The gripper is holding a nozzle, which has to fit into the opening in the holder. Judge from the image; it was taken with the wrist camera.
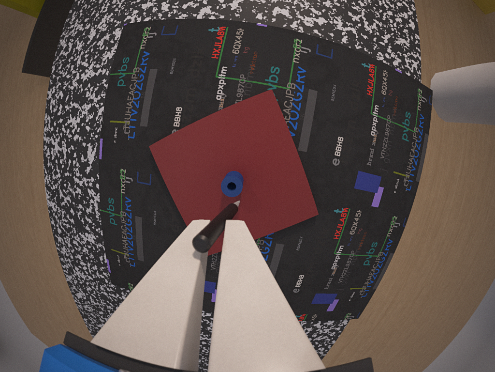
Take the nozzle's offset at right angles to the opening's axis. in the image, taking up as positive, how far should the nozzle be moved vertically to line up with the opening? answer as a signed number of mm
+4.2 mm

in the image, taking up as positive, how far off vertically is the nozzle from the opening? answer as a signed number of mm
-4.2 mm

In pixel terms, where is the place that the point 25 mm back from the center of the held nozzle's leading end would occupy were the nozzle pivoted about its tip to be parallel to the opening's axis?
(237, 213)

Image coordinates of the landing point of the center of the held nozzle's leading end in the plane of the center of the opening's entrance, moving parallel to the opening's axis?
(240, 191)

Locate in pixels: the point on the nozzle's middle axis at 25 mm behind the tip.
(232, 208)

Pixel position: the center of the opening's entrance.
(231, 186)

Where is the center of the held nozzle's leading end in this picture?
(239, 201)

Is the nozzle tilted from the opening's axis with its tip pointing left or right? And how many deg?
7° right

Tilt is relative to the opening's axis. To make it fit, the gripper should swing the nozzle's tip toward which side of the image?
Left

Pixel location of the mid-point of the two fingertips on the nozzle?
(218, 222)

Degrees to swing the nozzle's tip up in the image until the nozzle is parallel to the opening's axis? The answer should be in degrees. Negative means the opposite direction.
7

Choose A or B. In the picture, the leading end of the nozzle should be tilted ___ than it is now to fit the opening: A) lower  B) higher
B

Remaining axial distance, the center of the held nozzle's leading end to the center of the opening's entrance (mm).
Hard to tell when looking along the axis: about 23 to 42 mm. A look from the side would settle it.

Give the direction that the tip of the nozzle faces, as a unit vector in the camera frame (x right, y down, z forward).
[0.13, -0.12, 0.98]
